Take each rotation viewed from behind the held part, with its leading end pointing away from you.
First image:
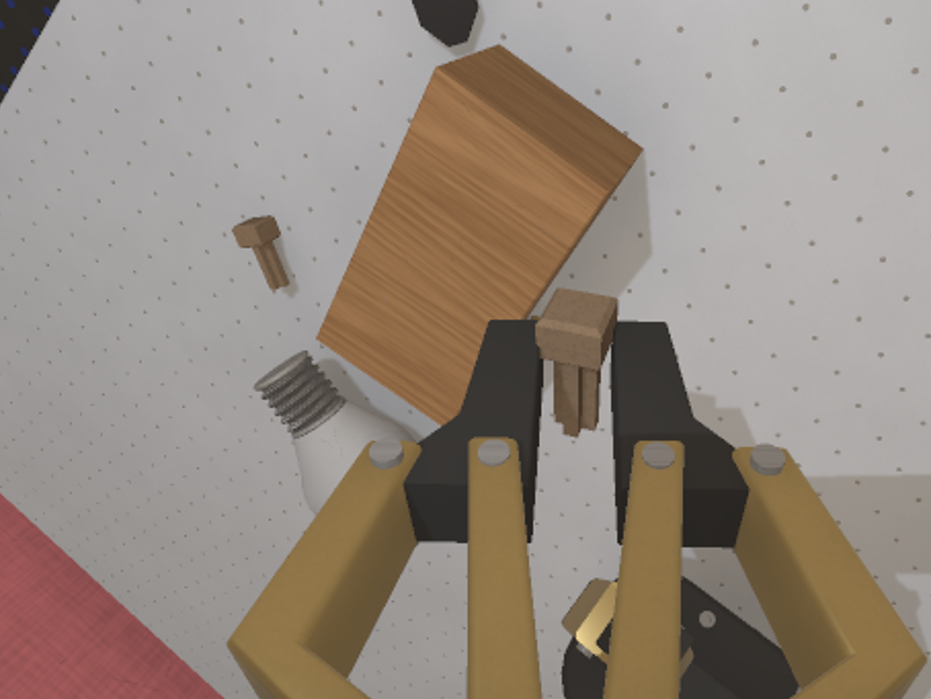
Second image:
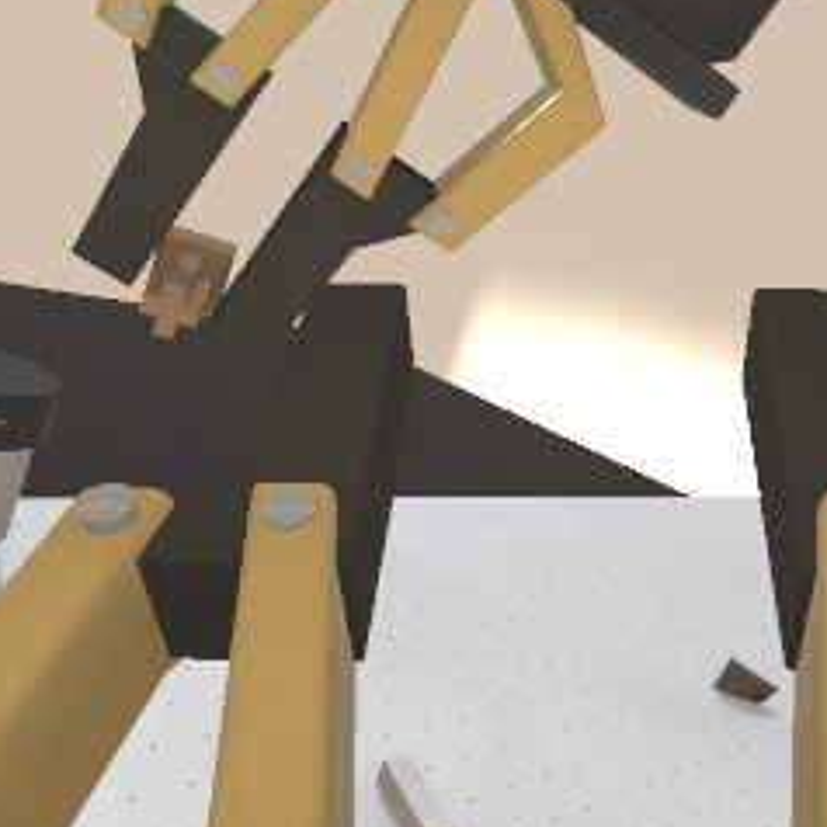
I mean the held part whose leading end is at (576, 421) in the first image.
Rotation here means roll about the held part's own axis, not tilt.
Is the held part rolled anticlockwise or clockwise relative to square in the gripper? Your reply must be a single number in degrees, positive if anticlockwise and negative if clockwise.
-16
